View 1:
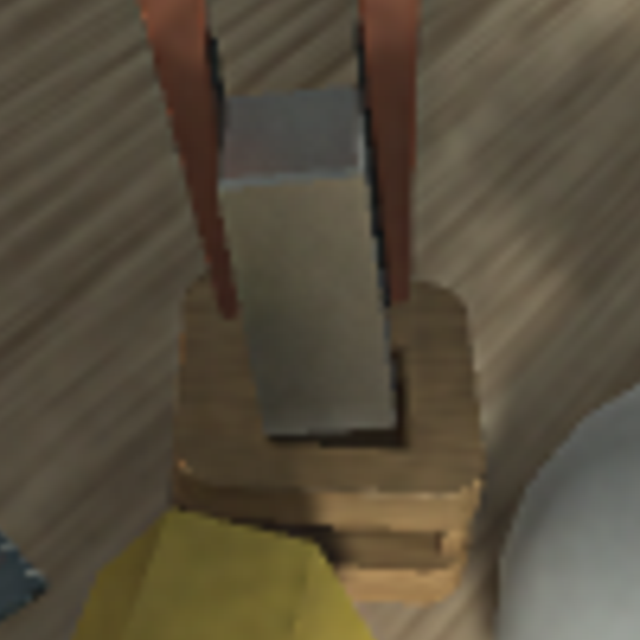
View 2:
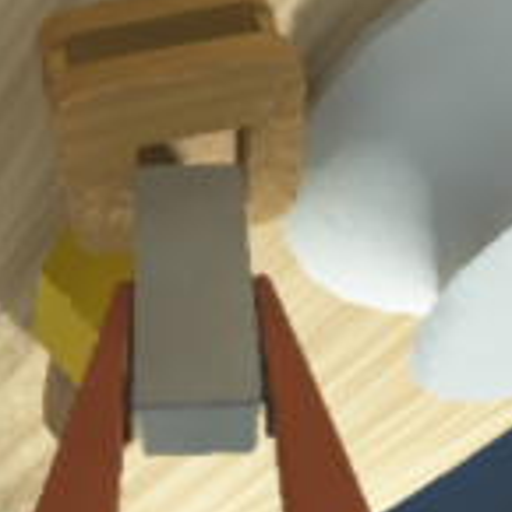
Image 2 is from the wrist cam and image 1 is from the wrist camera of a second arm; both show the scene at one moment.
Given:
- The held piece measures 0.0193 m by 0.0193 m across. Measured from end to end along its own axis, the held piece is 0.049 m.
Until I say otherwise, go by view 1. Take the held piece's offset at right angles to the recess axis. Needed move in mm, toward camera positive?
-2 mm
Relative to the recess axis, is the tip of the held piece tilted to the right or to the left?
right
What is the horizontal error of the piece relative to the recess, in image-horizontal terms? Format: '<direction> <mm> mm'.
left 1 mm
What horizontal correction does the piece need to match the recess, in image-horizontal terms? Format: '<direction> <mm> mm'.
right 1 mm
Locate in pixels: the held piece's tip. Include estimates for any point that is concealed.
(329, 386)
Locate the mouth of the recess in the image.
(338, 392)
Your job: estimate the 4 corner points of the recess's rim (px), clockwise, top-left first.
(273, 341), (400, 348), (407, 446), (271, 438)
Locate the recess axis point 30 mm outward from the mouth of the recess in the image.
(357, 245)
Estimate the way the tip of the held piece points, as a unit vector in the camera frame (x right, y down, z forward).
[0.13, 0.80, 0.58]
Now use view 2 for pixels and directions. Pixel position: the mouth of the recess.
(193, 176)
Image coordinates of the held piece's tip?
(189, 195)
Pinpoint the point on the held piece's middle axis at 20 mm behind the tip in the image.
(193, 281)
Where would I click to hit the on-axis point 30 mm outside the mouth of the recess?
(234, 304)
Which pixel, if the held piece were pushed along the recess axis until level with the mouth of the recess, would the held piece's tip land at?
(186, 184)
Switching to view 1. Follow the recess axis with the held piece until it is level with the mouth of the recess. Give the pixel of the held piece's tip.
(328, 399)
